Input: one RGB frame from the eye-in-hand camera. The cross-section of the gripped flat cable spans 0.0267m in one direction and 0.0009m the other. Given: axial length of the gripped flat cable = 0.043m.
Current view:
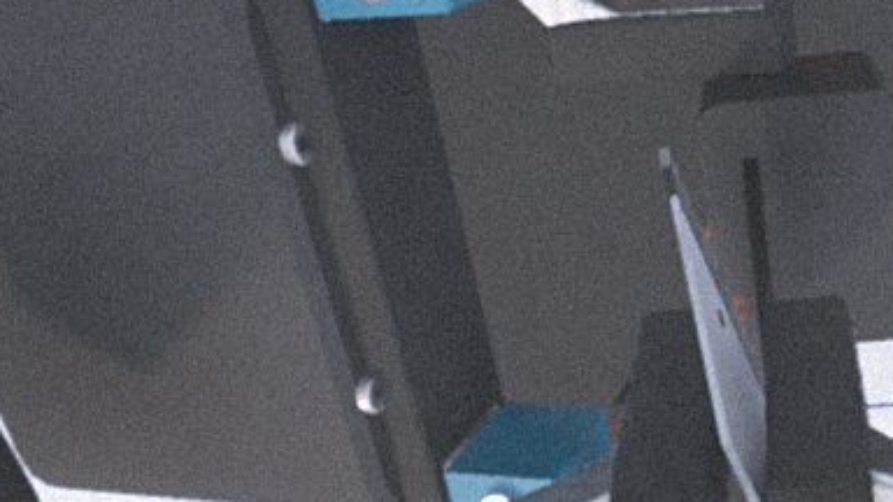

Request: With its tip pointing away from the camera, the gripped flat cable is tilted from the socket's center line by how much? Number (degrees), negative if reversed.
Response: -6
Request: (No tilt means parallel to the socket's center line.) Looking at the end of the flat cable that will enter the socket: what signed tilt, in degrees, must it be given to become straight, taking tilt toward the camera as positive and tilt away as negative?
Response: -6°
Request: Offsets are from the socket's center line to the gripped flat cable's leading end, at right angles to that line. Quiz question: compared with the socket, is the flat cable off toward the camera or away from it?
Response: Toward it
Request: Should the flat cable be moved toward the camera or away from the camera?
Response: away from the camera
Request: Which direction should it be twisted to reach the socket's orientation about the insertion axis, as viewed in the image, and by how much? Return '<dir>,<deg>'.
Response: clockwise,14
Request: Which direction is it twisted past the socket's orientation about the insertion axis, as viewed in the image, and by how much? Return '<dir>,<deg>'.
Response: counterclockwise,14
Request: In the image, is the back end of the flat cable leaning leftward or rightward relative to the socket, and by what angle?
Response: Rightward, 9°
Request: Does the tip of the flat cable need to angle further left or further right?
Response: Further right
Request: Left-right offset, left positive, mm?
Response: 5.4 mm
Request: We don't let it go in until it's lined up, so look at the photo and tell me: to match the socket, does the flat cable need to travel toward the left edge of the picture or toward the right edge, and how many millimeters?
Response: Toward the right edge, 5.4 mm
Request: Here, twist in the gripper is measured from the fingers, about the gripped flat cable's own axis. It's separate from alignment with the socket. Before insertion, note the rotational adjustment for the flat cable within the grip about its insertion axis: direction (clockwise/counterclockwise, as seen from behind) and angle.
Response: Clockwise, 13°
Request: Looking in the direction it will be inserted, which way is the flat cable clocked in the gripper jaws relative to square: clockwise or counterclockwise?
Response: Counterclockwise
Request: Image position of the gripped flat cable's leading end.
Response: [711, 260]
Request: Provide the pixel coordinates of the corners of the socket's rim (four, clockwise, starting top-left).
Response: [742, 160], [757, 158], [781, 387], [767, 388]
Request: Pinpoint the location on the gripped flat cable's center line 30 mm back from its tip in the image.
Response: [759, 452]
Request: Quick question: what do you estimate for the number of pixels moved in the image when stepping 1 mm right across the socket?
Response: 9.2
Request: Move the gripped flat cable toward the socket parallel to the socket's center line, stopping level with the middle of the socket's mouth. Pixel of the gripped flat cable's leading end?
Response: [713, 234]
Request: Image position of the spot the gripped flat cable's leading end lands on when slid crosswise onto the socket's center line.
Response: [763, 307]
